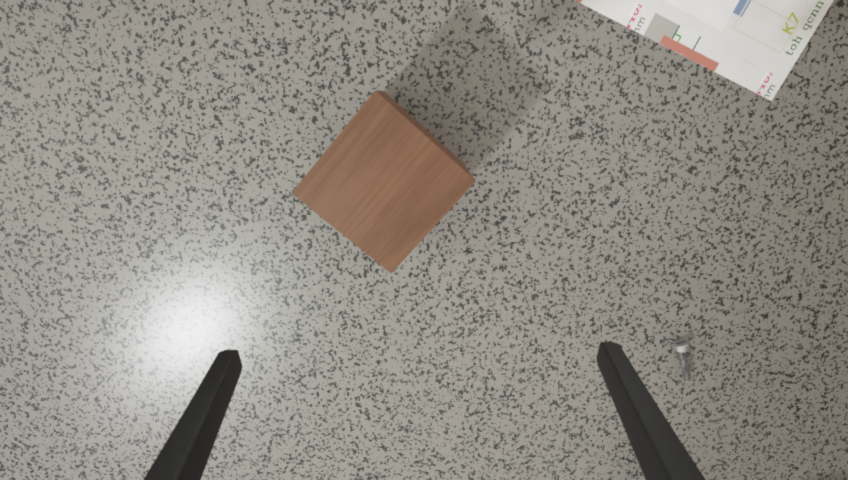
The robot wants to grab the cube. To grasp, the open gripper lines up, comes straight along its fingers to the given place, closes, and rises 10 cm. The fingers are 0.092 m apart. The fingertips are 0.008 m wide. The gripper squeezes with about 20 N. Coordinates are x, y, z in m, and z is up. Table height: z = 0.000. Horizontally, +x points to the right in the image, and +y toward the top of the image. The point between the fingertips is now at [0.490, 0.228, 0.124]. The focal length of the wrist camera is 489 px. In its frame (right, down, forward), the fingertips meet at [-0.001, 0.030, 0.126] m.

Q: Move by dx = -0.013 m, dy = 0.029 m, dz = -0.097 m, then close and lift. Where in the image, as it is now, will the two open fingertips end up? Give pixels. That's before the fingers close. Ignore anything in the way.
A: [279, 181] and [494, 178]

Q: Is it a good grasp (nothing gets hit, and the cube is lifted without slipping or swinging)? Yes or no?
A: Yes
